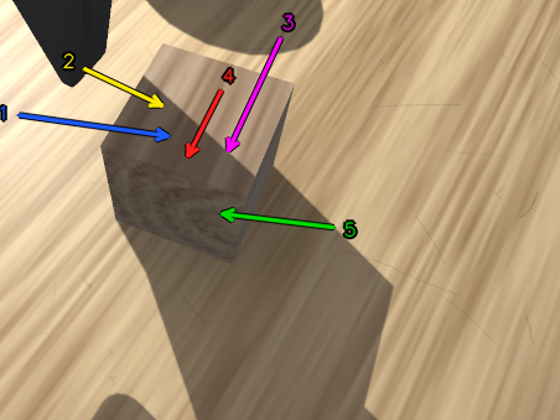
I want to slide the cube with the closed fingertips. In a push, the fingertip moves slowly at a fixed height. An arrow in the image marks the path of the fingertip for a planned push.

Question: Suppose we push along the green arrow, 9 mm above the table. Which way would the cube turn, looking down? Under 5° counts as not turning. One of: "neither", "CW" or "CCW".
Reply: CW

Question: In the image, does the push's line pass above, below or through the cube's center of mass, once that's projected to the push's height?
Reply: Below it

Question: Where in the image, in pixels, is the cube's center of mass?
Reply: (198, 156)

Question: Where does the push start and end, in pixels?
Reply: From (333, 227) to (222, 213)
